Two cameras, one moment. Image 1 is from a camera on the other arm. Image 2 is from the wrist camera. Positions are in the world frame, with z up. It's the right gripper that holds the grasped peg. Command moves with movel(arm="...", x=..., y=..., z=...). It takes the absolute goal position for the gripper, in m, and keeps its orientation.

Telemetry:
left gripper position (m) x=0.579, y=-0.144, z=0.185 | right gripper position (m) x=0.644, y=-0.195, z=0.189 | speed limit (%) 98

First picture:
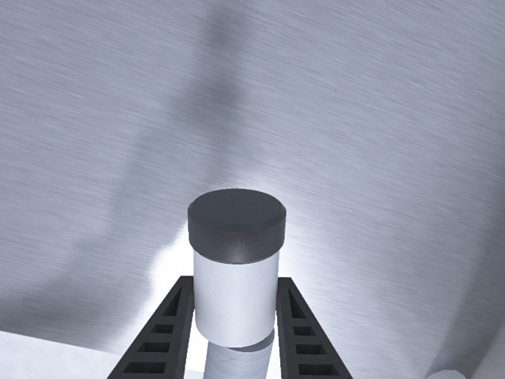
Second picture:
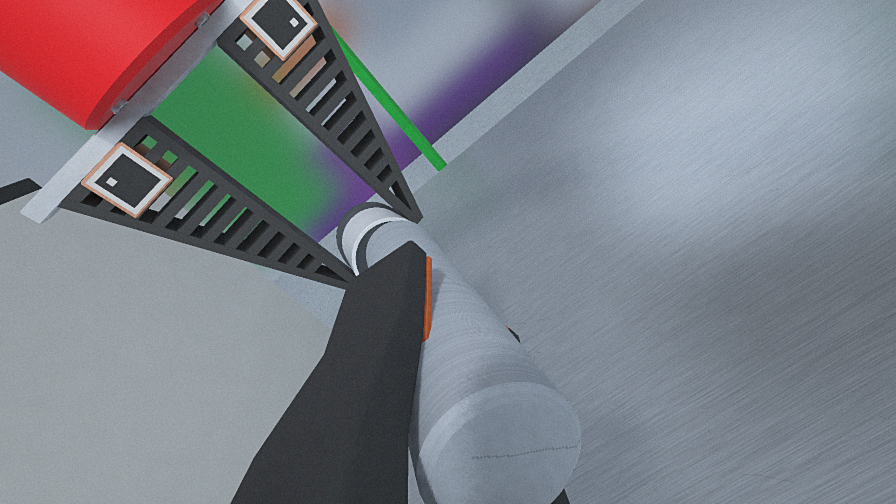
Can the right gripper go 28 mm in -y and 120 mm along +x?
movel(arm="right", x=0.764, y=-0.223, z=0.189)
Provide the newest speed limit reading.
98%
